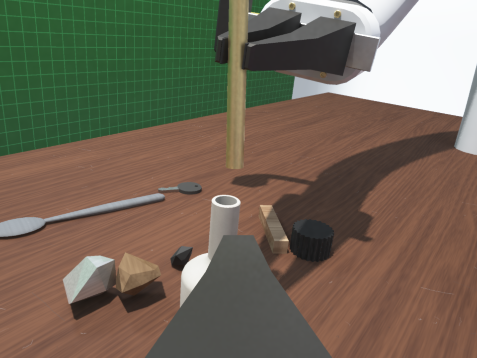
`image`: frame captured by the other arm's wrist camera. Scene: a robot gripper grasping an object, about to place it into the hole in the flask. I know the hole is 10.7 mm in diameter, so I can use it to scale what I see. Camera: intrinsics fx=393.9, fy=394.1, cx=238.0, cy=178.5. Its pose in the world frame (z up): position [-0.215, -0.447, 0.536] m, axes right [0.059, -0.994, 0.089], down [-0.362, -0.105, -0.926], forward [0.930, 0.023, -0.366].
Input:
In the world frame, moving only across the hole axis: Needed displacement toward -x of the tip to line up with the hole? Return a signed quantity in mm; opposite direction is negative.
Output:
27.4
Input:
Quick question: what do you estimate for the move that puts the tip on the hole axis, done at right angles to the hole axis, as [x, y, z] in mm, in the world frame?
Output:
[-27.4, 1.5, 0.0]
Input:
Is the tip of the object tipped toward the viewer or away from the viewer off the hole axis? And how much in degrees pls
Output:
Toward, 6°
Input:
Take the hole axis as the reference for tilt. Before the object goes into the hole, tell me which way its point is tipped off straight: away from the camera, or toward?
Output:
Toward
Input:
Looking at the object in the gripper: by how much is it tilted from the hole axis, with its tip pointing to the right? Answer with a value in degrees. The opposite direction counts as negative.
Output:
4
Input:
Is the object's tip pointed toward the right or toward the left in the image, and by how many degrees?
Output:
Toward the right, 4°
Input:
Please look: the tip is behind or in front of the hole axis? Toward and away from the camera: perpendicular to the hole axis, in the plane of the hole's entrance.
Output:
Behind
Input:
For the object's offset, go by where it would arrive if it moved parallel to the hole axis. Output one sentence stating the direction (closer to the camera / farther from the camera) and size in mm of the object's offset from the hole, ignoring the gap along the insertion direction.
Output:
The object is 27.3 mm farther from the camera.
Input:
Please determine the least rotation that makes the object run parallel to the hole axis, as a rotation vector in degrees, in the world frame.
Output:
[4, -6, 0]
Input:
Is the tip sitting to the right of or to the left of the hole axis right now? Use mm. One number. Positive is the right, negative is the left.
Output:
2.8
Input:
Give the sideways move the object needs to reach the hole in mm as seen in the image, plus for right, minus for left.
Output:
-2.8 mm
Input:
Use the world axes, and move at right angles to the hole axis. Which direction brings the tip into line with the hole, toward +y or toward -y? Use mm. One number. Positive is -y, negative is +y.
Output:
-1.5
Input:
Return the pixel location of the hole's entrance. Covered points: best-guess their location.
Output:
[226, 200]
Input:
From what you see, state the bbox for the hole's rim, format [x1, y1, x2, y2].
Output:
[215, 195, 237, 205]
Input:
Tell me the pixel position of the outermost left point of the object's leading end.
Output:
[225, 166]
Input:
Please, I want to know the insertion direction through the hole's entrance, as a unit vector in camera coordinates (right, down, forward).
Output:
[-0.09, 0.93, 0.37]
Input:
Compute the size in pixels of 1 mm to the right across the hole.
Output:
2.1
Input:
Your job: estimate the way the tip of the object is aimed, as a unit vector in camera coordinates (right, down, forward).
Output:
[-0.03, 0.96, 0.27]
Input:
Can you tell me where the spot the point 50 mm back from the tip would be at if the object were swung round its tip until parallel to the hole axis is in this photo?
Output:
[243, 71]
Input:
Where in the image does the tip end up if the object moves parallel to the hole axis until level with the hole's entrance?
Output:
[233, 180]
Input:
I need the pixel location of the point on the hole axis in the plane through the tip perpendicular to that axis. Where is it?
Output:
[227, 186]
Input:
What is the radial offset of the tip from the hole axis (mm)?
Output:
27.5 mm
